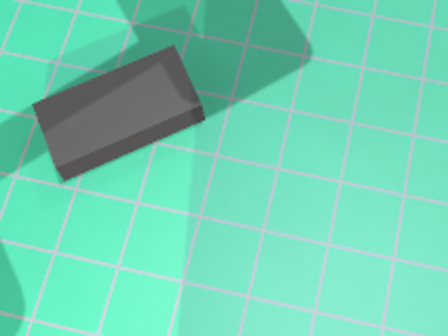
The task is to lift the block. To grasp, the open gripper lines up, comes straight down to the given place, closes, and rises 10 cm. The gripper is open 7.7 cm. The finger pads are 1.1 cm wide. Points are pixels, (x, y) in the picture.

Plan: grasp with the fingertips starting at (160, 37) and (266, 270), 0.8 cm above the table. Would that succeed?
No
